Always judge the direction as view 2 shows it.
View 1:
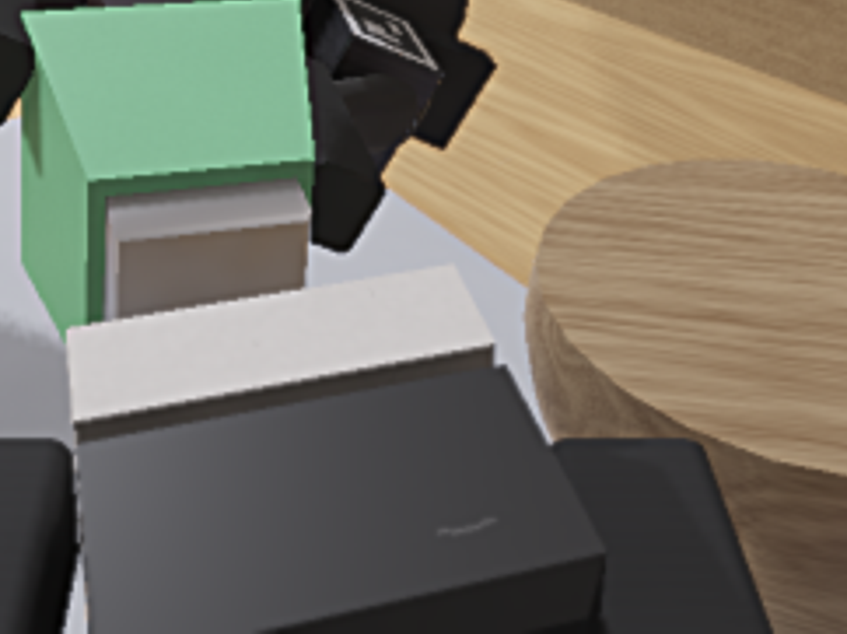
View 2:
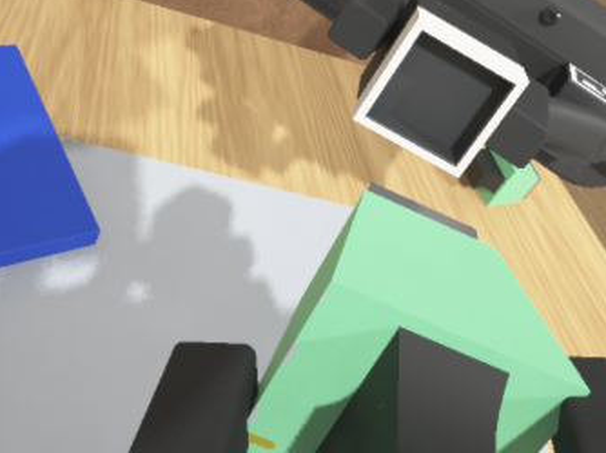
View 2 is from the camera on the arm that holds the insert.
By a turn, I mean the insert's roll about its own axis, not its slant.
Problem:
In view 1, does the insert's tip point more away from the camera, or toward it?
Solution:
Toward
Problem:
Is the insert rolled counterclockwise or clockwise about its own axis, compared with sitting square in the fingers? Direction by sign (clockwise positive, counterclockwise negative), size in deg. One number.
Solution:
+27
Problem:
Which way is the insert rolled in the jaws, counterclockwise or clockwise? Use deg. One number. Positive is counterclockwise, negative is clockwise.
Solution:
-27
